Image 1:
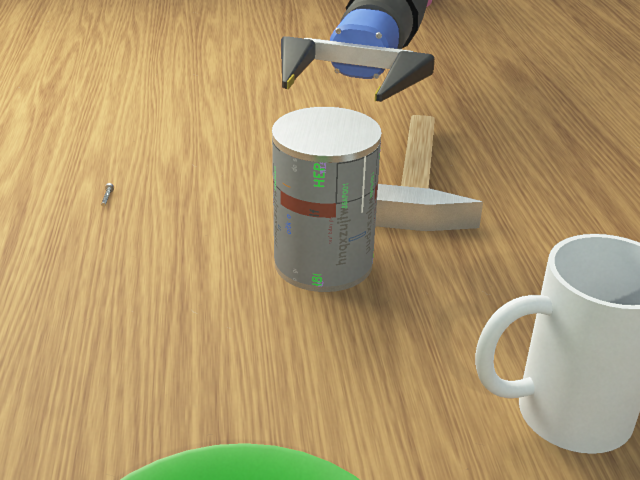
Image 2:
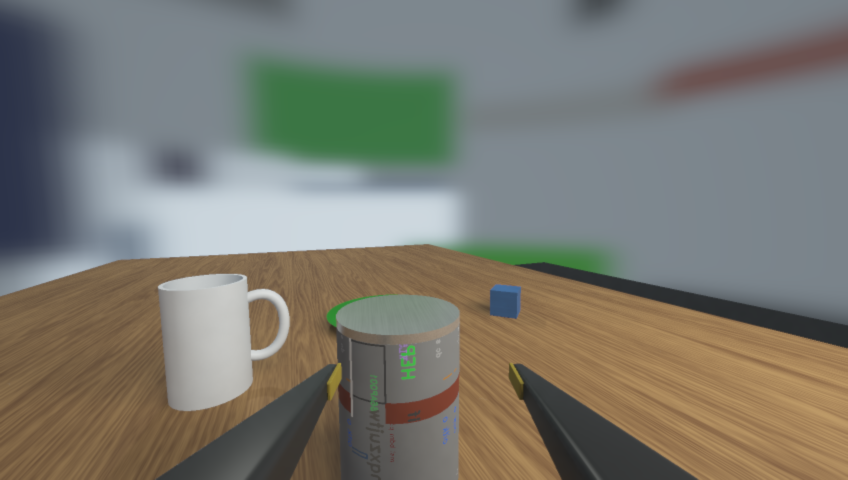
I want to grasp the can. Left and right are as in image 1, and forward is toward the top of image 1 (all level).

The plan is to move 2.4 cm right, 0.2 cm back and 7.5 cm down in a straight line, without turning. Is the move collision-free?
No
